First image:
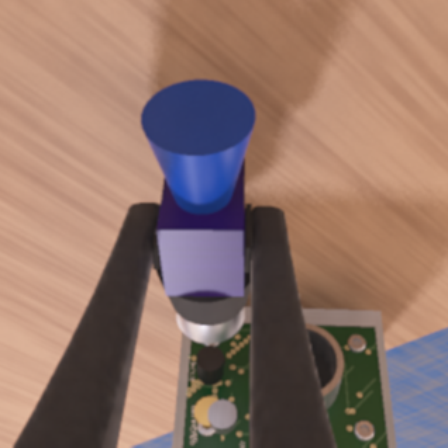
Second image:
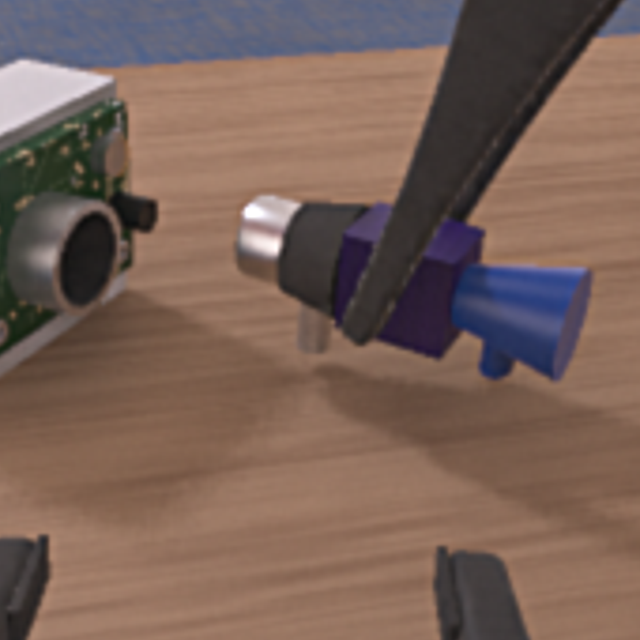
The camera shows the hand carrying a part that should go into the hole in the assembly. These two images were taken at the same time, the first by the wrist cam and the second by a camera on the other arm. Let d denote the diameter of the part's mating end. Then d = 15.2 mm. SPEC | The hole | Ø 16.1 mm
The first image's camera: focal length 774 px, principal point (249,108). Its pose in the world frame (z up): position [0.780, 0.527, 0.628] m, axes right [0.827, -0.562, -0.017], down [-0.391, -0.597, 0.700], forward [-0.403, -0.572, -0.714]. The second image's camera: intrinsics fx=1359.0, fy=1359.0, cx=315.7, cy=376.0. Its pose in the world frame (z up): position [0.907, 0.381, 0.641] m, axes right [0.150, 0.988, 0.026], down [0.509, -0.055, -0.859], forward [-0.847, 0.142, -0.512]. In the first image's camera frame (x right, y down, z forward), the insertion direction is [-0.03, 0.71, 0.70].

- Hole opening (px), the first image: (302,359)
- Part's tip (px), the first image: (210,315)
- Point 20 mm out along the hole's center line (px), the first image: (308,316)
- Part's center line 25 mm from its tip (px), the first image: (206,243)
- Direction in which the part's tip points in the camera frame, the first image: [0.00, 0.75, 0.66]
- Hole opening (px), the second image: (88,259)
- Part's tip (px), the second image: (254,235)
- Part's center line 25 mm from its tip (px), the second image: (381,271)
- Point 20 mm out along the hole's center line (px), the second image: (186,285)
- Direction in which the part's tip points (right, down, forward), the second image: [-0.90, -0.29, 0.33]
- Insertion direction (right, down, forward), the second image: [-0.89, -0.25, 0.38]
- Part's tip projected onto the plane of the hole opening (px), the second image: (156,211)
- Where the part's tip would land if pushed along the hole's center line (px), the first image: (211,360)
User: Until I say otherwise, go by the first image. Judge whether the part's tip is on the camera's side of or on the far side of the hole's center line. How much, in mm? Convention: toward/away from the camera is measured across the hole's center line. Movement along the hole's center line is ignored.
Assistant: 2 mm to the camera's side
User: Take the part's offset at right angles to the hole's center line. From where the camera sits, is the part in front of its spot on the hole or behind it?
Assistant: in front
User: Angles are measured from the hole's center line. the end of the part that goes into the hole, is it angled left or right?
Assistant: right
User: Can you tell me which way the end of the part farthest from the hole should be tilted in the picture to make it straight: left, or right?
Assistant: Right
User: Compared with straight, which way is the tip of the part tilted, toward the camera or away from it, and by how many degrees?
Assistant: Toward the camera, 3°
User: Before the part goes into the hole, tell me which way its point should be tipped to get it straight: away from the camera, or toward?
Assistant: Away
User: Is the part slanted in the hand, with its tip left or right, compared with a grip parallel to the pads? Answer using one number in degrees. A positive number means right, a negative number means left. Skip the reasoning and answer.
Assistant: 2
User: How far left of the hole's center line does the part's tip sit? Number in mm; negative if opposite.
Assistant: 22
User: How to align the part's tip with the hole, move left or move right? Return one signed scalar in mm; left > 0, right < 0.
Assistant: -22
